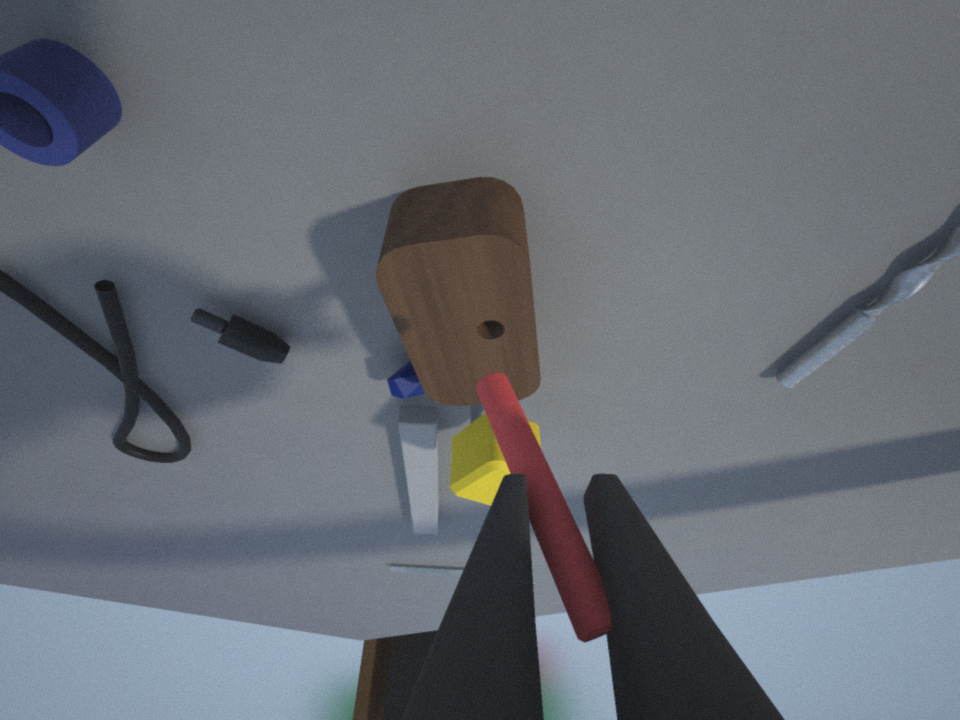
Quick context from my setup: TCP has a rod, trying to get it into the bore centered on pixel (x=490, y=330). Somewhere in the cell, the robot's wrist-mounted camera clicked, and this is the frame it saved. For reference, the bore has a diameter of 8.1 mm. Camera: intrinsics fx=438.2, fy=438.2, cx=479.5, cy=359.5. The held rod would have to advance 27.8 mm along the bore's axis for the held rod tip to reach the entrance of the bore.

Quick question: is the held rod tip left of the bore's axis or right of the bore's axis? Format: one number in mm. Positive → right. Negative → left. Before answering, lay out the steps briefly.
Tip at (490, 381), bore at (490, 330)
Gap along the axis ≈ 27.8 mm
Pushed straight in, it lands at (489, 300)
Its miss has a component of 0.8 px left
Scale that way ≈ 3.52 px/mm
Offset = 0.8 / 3.52 = 0.2 mm
=> -0.2

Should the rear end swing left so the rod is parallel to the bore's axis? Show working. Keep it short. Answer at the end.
Tip at (490, 381)
50 mm back along its center line: (592, 612)
If it were straight, that would be at (495, 631)
The difference has a component of 98.2 px right
At about 6.19 px/mm, that's 98.2 / 6.19 = 15.9 mm
Its rear end leans asin(15.9 / 50) = 19° that way, so its tip points left
=> yes

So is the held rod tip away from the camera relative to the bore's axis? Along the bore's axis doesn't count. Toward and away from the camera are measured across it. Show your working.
Tip at (490, 381), bore at (490, 330)
Gap along the axis ≈ 27.8 mm
Pushed straight in, it lands at (489, 300)
Its miss has a component of 29.3 px toward the camera
Scale that way ≈ 2.53 px/mm
Offset = 29.3 / 2.53 = 11.6 mm
=> no

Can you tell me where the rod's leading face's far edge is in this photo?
(491, 389)

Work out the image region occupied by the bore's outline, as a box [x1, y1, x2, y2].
[476, 320, 504, 339]

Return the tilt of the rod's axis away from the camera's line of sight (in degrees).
56°

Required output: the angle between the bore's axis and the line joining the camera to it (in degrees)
46°

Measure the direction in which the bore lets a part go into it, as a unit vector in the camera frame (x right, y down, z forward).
[0.00, -0.77, 0.64]

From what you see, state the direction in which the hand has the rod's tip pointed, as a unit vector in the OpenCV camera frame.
[-0.32, -0.73, 0.61]

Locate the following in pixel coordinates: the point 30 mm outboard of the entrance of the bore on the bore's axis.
(492, 416)
